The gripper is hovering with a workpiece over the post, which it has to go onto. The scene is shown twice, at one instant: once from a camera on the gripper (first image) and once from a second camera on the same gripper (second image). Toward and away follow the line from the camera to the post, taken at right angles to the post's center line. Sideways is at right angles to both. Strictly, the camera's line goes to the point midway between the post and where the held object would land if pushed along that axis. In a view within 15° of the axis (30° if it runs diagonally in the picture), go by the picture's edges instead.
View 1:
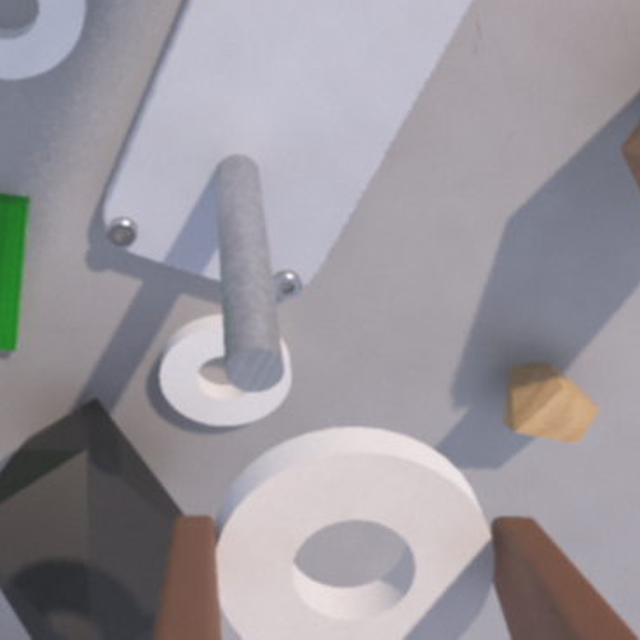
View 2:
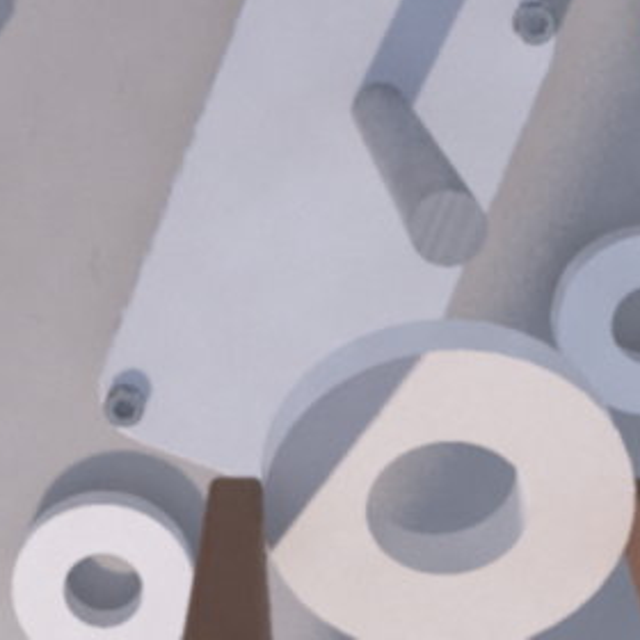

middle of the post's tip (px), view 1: (254, 370)
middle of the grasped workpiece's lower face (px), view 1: (346, 540)
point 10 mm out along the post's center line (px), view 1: (259, 419)
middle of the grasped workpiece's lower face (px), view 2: (438, 470)
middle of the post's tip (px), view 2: (448, 228)
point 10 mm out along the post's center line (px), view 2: (466, 260)
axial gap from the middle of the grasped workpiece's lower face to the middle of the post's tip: 36.8 mm
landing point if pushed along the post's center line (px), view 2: (378, 303)
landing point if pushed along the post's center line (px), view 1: (309, 325)
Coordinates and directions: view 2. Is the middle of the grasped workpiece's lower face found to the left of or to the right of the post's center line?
left
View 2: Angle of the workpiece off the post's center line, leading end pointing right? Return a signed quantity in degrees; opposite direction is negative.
5
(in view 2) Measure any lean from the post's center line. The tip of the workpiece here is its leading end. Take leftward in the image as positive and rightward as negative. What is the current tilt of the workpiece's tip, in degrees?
-5°
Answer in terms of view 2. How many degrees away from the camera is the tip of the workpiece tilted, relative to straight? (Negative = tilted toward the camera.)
-10°
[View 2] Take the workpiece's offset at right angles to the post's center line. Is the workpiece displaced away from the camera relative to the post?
Yes
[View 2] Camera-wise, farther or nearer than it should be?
Farther
